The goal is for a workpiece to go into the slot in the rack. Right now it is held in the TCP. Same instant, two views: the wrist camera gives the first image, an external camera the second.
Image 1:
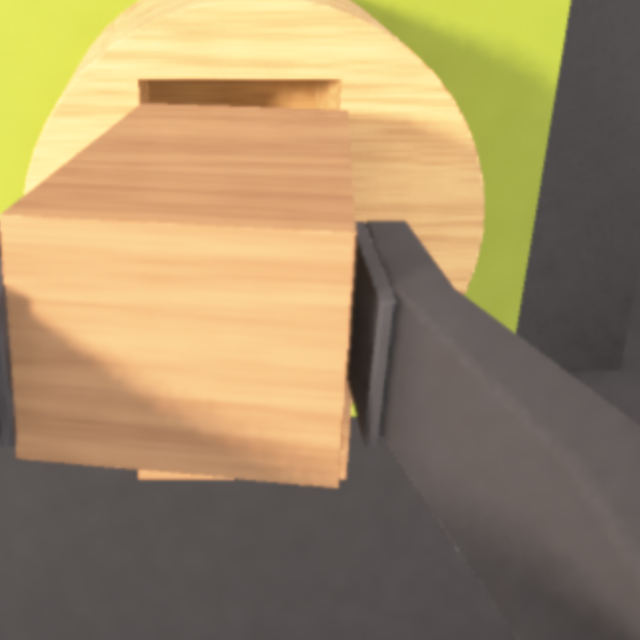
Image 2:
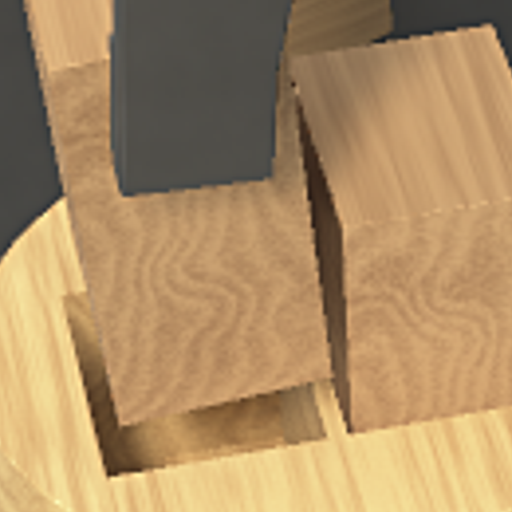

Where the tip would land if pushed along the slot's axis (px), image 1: x=237, y=166
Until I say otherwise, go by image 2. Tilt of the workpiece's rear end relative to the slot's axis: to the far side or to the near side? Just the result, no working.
Near side
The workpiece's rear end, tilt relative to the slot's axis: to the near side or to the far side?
Near side
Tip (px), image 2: x=199, y=299
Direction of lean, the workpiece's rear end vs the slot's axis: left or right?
Left
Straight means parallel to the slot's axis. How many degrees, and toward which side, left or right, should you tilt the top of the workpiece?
3 degrees, right
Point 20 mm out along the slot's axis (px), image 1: x=242, y=186
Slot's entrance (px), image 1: x=238, y=157
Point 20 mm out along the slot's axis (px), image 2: x=184, y=274
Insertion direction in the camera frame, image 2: [0.03, 0.77, 0.64]
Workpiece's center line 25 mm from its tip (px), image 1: x=227, y=219
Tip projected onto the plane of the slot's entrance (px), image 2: x=204, y=363
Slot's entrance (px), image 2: x=191, y=365
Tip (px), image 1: x=240, y=186
